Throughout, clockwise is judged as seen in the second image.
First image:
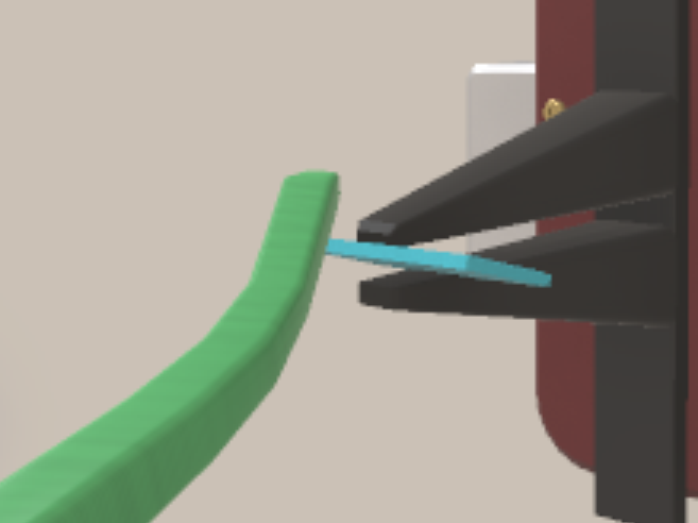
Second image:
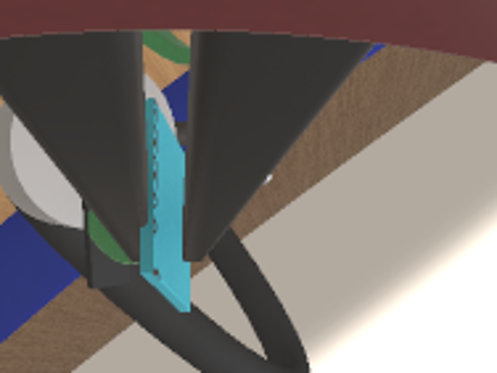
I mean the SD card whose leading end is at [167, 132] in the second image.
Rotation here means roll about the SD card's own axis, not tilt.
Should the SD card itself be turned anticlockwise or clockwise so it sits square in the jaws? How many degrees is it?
clockwise, 16 deg

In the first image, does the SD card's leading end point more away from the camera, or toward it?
toward

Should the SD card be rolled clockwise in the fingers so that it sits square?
yes
